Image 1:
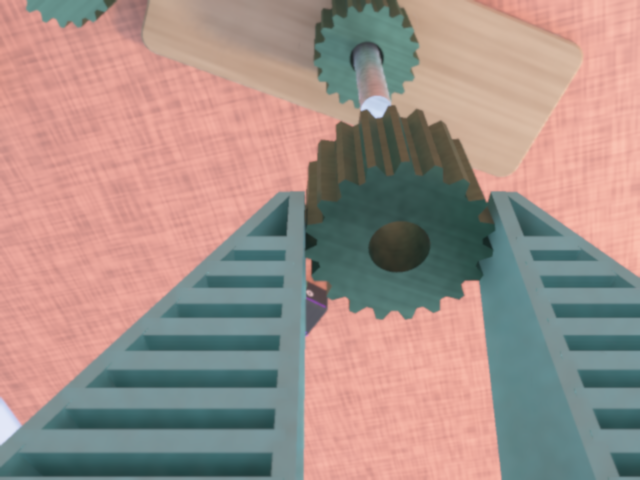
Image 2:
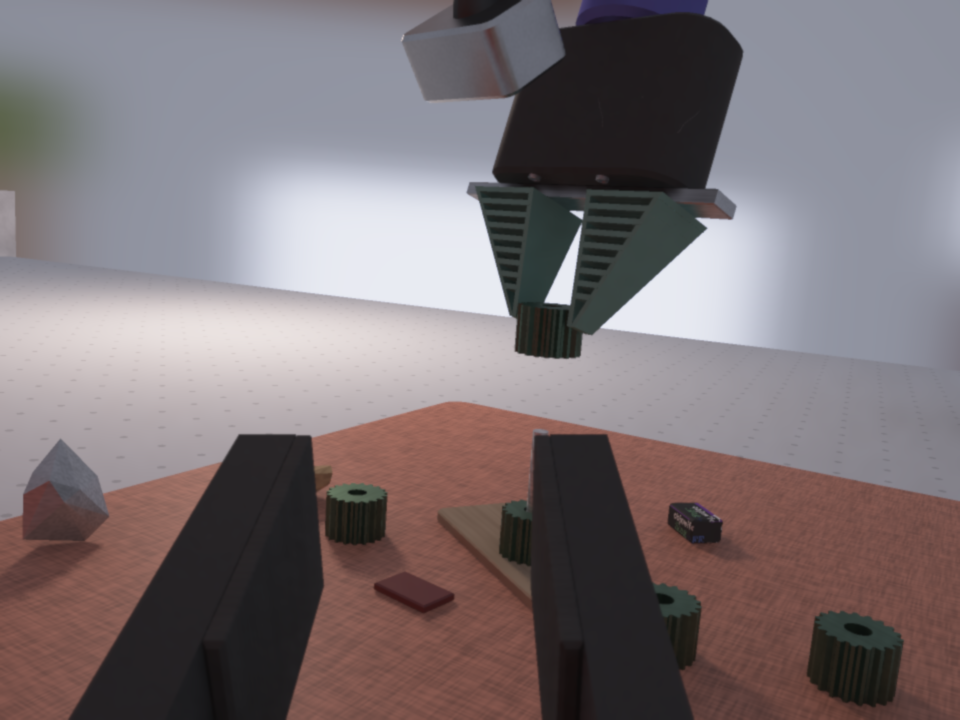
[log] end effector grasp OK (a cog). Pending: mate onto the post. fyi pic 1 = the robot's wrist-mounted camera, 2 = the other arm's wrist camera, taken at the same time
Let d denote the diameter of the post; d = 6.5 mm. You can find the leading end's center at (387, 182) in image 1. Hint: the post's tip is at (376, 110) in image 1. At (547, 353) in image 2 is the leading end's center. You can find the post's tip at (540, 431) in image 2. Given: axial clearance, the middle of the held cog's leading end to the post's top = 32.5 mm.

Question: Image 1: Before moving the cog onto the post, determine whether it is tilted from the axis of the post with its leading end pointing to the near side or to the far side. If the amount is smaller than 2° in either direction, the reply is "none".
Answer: none

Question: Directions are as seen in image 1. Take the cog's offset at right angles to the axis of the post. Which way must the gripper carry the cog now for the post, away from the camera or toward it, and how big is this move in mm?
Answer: Away from the camera, 0.9 mm.

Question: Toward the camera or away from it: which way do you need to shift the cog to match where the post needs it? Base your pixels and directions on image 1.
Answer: Away

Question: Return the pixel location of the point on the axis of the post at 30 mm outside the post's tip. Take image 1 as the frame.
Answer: (389, 179)

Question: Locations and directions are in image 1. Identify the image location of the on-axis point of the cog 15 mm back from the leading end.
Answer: (396, 231)

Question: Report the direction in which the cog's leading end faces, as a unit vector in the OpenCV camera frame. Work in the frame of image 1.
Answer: [0.00, -0.55, 0.83]

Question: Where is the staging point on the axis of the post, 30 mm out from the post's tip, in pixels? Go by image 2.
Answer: (546, 359)

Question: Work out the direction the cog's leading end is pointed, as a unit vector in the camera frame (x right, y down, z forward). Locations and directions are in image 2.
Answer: [-0.07, 0.98, 0.16]

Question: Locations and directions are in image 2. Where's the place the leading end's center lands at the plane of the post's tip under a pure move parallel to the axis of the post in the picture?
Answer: (540, 431)

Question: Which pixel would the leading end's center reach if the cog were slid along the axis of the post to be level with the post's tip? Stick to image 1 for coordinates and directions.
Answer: (373, 107)
